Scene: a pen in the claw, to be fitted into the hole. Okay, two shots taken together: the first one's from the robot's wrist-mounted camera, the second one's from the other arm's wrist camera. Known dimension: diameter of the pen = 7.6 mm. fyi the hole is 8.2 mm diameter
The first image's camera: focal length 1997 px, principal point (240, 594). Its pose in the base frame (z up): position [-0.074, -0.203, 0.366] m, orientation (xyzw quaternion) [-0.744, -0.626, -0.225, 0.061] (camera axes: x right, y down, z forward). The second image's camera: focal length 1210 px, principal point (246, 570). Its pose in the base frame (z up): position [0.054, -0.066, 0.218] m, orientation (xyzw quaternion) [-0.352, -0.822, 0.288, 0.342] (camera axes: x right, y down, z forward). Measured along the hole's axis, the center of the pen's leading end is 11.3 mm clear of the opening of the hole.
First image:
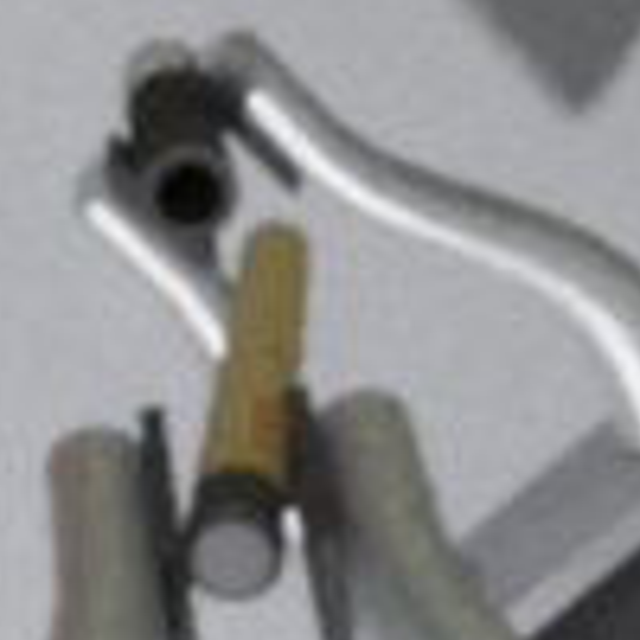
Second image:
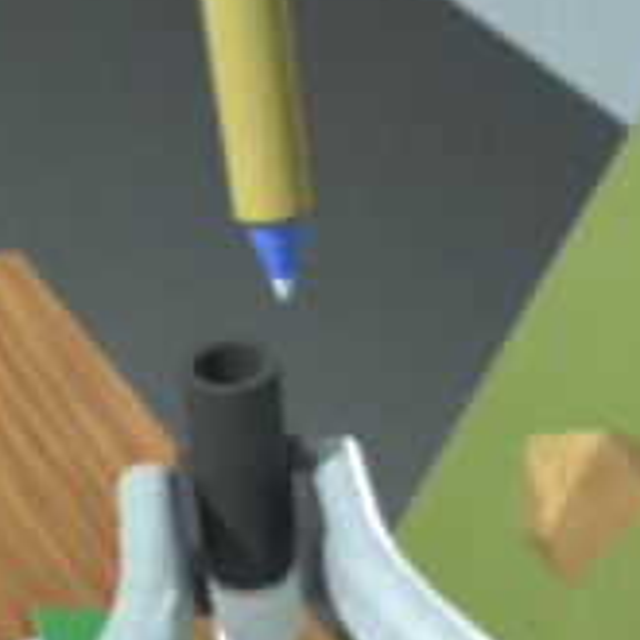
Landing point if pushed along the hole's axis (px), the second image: (291, 387)
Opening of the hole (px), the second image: (228, 363)
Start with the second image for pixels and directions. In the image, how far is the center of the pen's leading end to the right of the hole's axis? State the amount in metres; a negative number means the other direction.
0.007
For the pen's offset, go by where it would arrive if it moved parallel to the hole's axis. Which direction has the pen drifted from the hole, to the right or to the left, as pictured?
It has drifted to the right.
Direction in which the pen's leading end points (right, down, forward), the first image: [0.06, -0.43, 0.90]
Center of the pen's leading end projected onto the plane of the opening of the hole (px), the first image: (267, 195)
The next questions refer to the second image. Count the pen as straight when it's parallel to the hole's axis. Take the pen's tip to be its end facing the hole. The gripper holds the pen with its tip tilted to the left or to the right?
The tip is tilted to the right.
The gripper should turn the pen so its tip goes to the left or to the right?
So the tip goes to the left.
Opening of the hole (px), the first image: (189, 194)
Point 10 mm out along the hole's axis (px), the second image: (219, 285)
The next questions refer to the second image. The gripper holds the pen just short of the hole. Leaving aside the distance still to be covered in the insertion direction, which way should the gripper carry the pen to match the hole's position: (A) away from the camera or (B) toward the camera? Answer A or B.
A
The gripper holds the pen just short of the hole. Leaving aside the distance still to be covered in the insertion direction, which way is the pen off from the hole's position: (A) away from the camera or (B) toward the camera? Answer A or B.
B
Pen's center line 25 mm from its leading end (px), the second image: (250, 41)
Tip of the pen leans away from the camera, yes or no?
No
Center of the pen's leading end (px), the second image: (285, 297)
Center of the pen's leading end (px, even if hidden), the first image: (279, 230)
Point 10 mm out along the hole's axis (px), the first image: (196, 226)
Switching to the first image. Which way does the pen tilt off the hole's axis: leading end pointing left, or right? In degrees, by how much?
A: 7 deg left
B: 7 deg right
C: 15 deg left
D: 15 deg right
B
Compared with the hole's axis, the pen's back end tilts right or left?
Left
